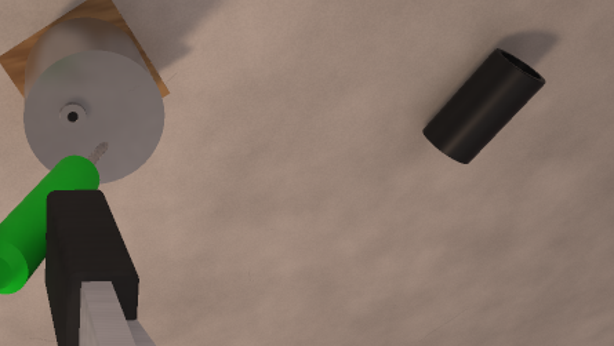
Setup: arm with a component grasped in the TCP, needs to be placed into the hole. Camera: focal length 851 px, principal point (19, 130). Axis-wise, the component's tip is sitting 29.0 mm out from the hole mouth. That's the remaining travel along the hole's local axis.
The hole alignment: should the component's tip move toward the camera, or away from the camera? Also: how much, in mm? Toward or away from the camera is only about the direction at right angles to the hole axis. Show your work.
Tip at (107, 142), hole at (72, 117)
Gap along the axis ≈ 29.0 mm
Pushed straight in, it lands at (98, 107)
Its miss has a component of 4.7 px toward the camera
Scale that way ≈ 3.51 px/mm
Offset = 4.7 / 3.51 = 1.3 mm
=> away, 1.3 mm
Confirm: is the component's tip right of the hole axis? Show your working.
Tip at (107, 142), hole at (72, 117)
Gap along the axis ≈ 29.0 mm
Pushed straight in, it lands at (98, 107)
Its miss has a component of 26.6 px right
Scale that way ≈ 3.69 px/mm
Offset = 26.6 / 3.69 = 7.2 mm
=> yes
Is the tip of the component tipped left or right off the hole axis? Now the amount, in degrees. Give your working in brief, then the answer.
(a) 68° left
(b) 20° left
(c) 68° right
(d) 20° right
Tip at (107, 142)
50 mm back along its center line: (36, 224)
If it were straight, that would be at (130, 232)
The difference has a component of 90.8 px left
At about 5.42 px/mm, that's 90.8 / 5.42 = 16.8 mm
Its tail end leans asin(16.8 / 50) = 20° that way, so its tip points right
=> d
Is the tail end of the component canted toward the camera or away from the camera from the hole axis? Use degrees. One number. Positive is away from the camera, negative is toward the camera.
-5
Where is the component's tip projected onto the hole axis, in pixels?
(78, 153)
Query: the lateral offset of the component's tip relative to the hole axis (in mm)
7.3 mm
